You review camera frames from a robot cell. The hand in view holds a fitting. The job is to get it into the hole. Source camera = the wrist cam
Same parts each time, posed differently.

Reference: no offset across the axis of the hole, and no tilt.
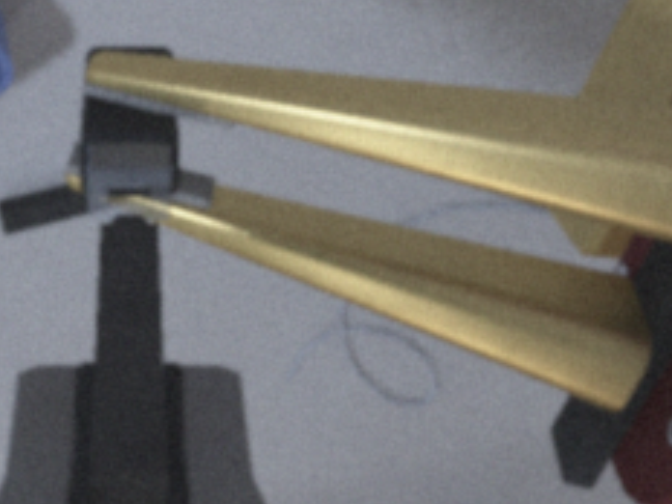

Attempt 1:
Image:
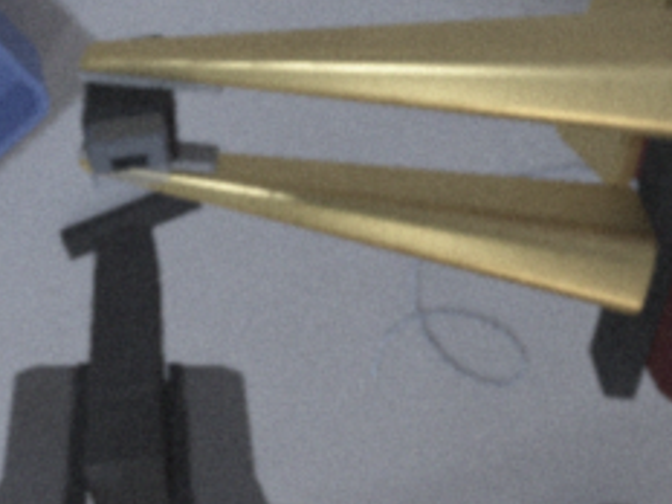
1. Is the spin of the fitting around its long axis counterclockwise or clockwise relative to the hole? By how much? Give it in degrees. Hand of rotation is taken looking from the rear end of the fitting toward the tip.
0°

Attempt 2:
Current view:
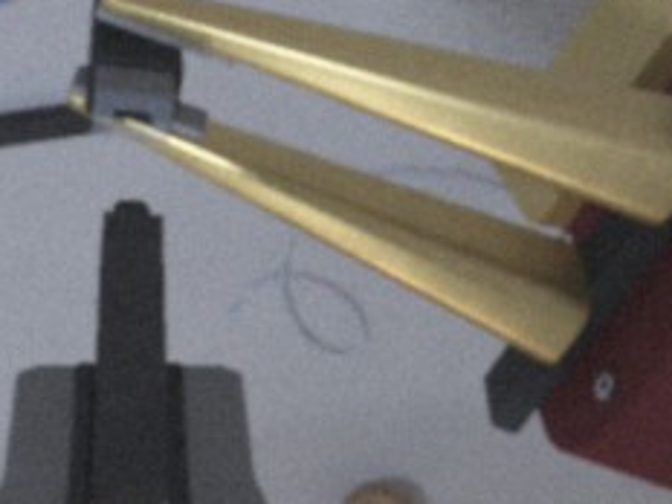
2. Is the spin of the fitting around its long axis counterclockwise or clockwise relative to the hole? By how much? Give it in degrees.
2° counterclockwise

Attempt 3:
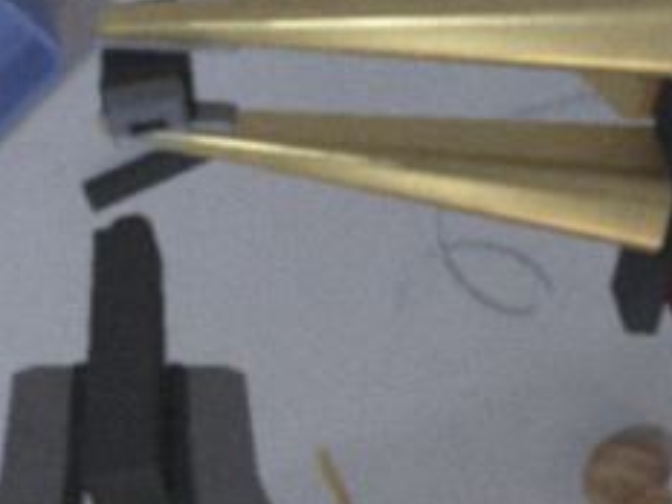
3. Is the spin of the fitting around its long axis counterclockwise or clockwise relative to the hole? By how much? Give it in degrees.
2° counterclockwise

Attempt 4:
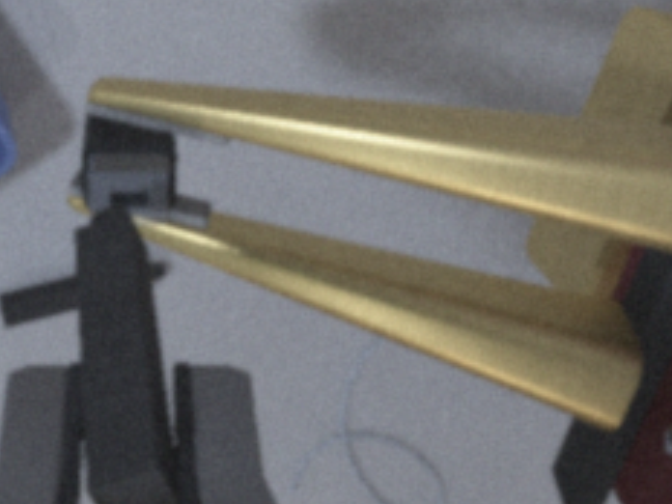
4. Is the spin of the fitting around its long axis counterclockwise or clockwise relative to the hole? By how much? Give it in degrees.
22° counterclockwise

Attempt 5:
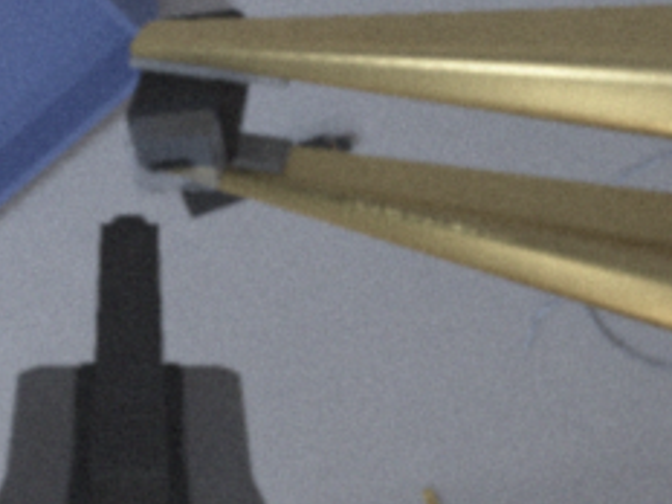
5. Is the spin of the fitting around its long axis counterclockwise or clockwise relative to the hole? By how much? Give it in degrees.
13° clockwise

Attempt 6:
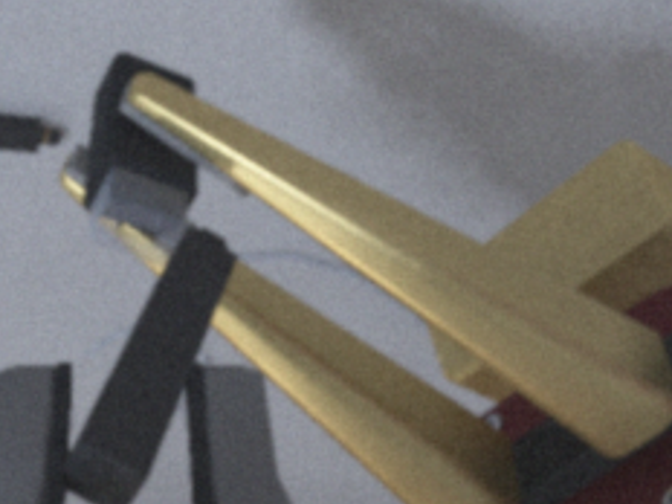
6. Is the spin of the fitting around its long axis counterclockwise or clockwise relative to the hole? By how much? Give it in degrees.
1° counterclockwise

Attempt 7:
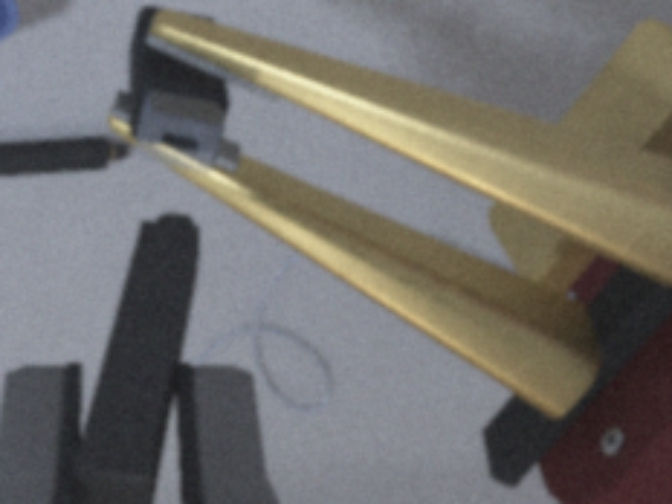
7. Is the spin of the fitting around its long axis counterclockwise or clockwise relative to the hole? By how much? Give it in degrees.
12° counterclockwise
